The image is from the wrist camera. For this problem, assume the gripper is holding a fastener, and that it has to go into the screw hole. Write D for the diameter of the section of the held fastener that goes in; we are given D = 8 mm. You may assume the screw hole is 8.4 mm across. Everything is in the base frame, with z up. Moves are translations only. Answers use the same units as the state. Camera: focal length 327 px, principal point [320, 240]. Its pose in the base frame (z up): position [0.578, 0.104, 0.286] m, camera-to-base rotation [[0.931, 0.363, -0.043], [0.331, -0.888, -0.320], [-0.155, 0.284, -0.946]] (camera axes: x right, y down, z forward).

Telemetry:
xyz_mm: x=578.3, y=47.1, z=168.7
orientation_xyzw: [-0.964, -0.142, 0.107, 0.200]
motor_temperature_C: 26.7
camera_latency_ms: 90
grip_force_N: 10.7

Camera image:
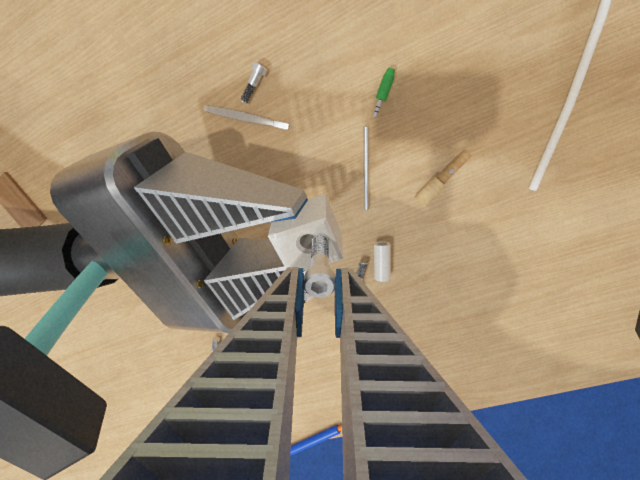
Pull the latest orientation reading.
[-0.964, -0.142, 0.107, 0.200]
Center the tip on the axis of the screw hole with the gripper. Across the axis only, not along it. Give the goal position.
x=573.7, y=43.3, z=168.9
